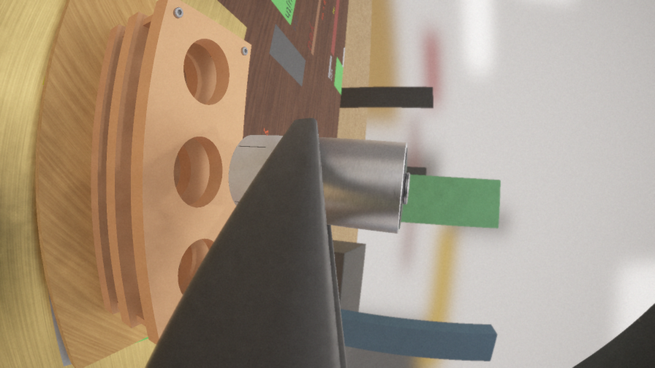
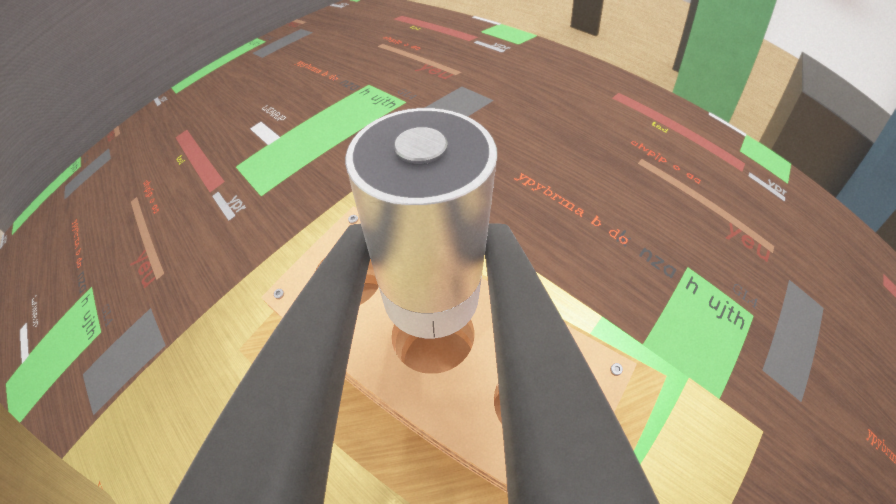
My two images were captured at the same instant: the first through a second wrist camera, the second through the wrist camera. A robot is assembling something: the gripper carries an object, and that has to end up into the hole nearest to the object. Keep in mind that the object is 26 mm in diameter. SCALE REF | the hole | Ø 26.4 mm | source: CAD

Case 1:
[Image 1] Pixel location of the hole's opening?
(200, 172)
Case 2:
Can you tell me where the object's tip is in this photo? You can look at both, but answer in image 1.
(250, 173)
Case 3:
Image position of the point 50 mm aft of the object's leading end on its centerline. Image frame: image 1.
(404, 188)
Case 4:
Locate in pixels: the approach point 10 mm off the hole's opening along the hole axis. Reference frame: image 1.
(220, 173)
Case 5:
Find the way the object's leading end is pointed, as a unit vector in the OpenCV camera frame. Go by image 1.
[-0.95, -0.10, 0.29]
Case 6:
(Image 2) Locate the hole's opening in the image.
(432, 334)
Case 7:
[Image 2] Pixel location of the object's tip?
(430, 294)
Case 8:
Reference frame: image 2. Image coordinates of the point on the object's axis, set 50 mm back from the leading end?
(420, 147)
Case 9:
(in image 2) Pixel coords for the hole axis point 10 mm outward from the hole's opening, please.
(429, 320)
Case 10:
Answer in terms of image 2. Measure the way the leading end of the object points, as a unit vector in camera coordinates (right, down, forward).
[0.00, 0.59, 0.81]
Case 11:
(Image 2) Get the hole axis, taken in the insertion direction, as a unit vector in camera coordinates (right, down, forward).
[0.05, 0.58, 0.81]
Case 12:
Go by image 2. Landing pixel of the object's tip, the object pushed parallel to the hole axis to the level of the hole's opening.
(437, 327)
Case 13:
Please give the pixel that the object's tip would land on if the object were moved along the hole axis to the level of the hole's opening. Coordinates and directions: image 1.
(204, 171)
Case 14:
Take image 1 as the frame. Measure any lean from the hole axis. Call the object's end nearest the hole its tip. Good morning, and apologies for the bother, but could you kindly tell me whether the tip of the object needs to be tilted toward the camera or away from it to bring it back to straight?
Away
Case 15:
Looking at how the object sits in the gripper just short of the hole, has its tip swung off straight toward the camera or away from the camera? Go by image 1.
Its tip has swung 2° toward the camera.
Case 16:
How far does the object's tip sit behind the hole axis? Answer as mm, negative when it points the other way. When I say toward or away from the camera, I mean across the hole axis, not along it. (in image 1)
2.6
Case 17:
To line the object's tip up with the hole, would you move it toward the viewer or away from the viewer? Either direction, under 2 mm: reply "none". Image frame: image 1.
Toward
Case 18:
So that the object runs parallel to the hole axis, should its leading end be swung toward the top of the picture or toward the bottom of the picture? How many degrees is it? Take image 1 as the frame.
Down, 2°
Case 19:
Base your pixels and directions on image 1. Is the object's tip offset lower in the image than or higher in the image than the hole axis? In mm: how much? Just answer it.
Higher, 0.3 mm
